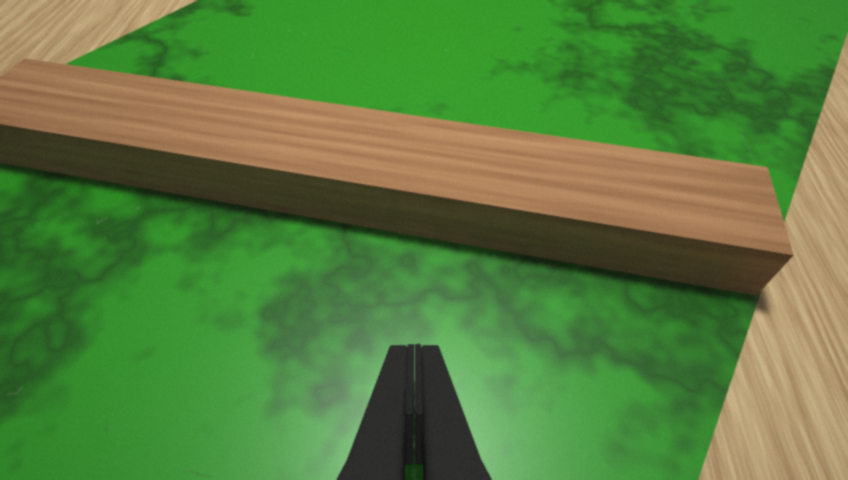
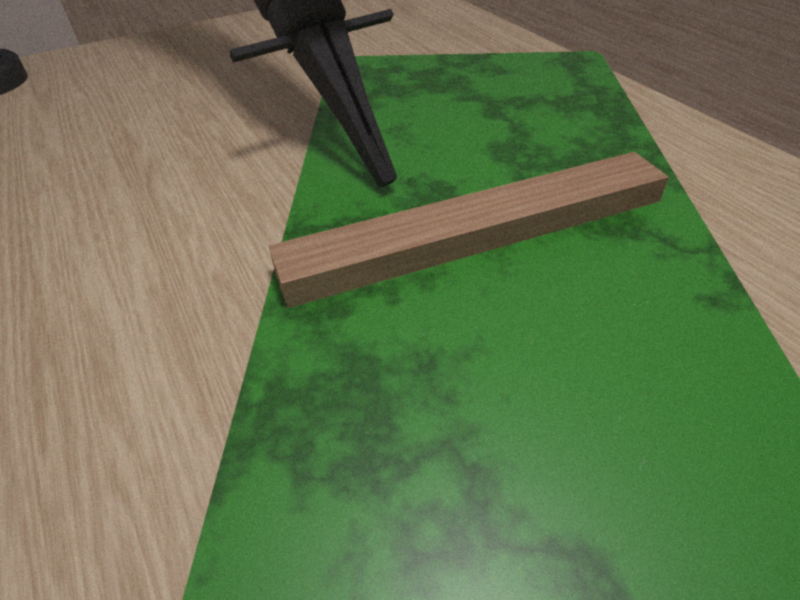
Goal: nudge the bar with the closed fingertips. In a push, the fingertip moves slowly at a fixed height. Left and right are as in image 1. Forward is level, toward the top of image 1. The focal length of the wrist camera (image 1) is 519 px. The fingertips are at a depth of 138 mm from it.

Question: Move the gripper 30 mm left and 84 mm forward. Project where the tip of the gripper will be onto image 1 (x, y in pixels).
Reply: [335, 150]

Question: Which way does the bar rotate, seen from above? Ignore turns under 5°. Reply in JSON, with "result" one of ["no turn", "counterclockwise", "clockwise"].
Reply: {"result": "no turn"}
